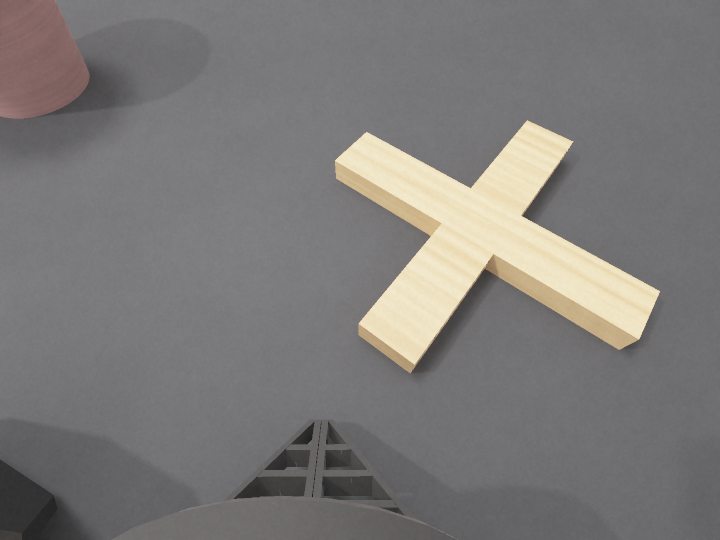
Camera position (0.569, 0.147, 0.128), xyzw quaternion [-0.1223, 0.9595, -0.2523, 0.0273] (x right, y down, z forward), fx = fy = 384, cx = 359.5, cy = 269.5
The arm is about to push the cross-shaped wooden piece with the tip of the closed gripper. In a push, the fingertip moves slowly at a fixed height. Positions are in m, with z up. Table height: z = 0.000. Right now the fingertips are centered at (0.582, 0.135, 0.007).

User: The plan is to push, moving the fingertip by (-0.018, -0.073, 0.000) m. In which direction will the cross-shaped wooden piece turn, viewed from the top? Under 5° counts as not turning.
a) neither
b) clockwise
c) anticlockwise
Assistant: b

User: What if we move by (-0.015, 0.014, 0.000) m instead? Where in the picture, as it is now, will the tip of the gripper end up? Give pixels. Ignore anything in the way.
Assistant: (358, 495)
